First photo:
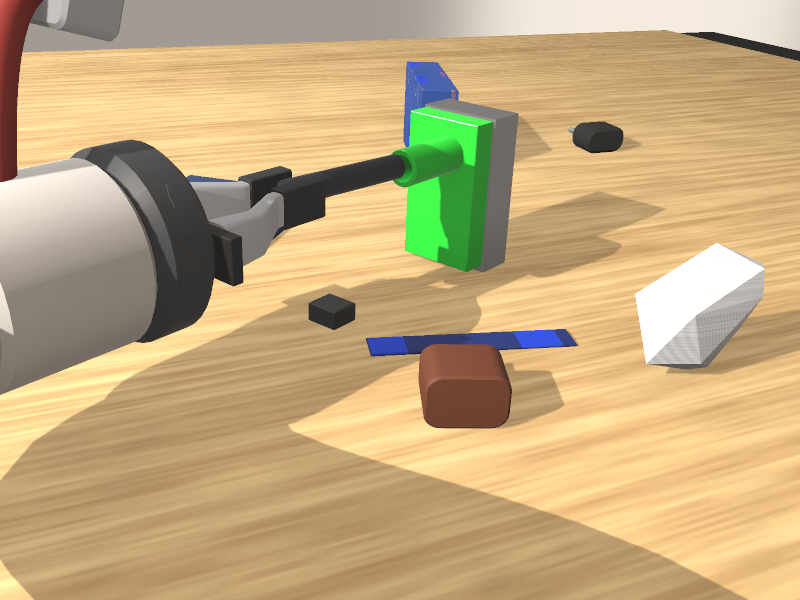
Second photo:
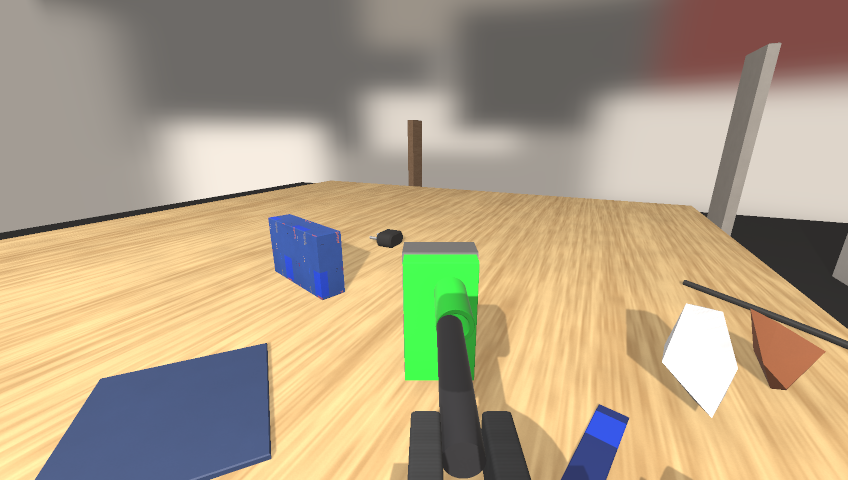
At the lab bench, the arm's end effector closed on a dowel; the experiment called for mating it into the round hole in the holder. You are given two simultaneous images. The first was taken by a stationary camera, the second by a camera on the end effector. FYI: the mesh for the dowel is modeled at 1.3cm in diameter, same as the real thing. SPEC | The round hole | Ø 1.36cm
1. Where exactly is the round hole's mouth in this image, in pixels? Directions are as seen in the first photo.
(401, 168)
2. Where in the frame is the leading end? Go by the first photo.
(395, 166)
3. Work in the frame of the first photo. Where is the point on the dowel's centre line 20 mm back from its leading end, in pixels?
(369, 172)
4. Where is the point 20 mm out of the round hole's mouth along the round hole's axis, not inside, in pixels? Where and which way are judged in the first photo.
(376, 176)
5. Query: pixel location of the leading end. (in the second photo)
(449, 326)
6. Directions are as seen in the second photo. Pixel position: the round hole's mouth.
(455, 326)
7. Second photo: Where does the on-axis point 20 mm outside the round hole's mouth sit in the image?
(458, 350)
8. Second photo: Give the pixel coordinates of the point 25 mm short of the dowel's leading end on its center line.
(452, 355)
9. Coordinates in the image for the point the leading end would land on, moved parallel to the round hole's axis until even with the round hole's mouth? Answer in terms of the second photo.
(449, 325)
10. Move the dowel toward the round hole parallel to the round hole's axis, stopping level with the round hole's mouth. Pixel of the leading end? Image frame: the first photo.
(397, 166)
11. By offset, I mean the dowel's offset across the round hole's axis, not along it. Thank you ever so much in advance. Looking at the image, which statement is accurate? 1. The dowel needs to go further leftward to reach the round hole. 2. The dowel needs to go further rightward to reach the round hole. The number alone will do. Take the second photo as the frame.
2
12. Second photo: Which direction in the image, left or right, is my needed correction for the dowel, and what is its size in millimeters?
Right, 2.9 mm
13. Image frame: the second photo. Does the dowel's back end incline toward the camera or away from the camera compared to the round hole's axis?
toward
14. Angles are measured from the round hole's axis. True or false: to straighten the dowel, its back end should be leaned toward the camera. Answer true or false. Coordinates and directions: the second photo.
false
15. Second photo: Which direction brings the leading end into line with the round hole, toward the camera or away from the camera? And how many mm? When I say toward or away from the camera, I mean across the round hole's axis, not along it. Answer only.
1.2 mm away
